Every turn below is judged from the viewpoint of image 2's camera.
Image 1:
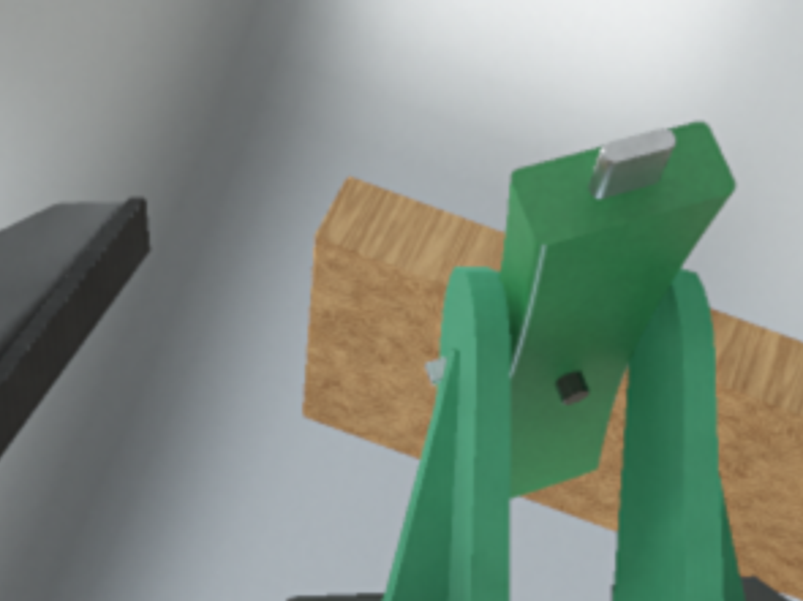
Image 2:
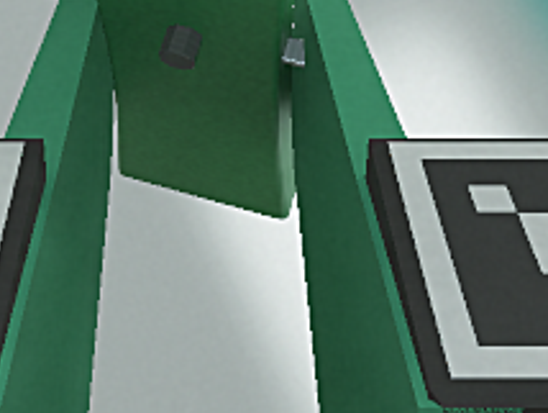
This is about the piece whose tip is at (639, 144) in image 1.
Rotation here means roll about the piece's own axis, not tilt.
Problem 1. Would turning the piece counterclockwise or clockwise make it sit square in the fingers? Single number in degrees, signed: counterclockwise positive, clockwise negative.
16
